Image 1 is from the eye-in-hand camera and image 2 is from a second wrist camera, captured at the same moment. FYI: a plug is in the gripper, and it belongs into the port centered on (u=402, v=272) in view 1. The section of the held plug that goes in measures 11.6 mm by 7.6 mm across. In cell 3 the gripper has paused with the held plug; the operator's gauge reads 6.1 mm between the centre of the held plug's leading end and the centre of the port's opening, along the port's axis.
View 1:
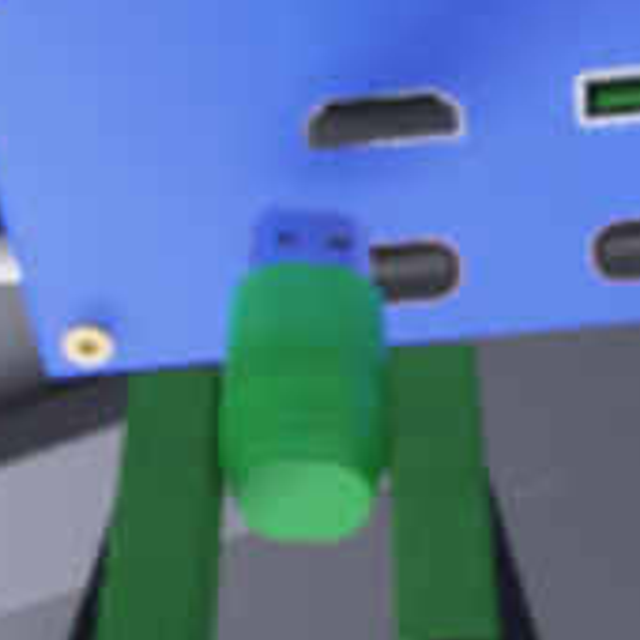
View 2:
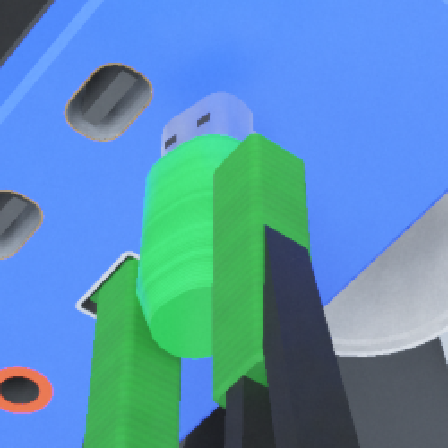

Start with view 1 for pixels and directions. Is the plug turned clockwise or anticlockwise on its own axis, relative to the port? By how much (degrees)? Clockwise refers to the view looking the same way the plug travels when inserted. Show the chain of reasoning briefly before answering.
Across its tip, its midline runs from (247, 235) to (368, 246)
Matched to the port, that would run from (248, 247) to (368, 235)
So it's rolled about 14° clockwise
Answer: clockwise, 14°
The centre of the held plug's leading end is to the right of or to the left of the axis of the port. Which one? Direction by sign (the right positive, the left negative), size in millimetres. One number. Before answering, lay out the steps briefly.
Tip at (308, 241), port at (402, 272)
Gap along the axis ≈ 6.1 mm
Pushed straight in, it lands at (309, 204)
Its miss has a component of 92.3 px to the left
Scale that way ≈ 9.99 px/mm
Offset = 92.3 / 9.99 = 9.2 mm
Answer: -9.2
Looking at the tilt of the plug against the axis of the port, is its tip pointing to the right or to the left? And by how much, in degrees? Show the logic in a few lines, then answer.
Tip at (308, 241)
30 mm back along its center line: (304, 456)
If it were straight, that would be at (304, 456)
The difference has a component of 0.0 px to the left
At about 11.96 px/mm, that's 0.0 / 11.96 = 0.0 mm
Its tail end leans asin(0.0 / 30) = 0° that way
Answer: 0°
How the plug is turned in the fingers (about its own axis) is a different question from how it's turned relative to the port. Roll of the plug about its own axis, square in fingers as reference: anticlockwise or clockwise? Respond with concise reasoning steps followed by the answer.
Across its tip, its midline runs from (247, 235) to (368, 246)
Square in the fingers, that would run from (248, 247) to (368, 235)
So it's rolled about 14° clockwise
Answer: clockwise
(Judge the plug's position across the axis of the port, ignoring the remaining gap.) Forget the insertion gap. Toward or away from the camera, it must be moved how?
Away from the camera
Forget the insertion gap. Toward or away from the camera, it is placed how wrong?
Too much toward the camera
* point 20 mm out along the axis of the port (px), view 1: (408, 404)
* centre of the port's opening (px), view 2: (108, 102)
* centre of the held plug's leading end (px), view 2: (208, 126)
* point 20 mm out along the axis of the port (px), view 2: (95, 201)
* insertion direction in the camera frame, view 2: [-0.05, -0.60, 0.80]
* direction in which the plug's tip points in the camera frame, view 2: [-0.05, -0.60, 0.80]
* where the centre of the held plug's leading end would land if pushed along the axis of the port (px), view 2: (209, 98)
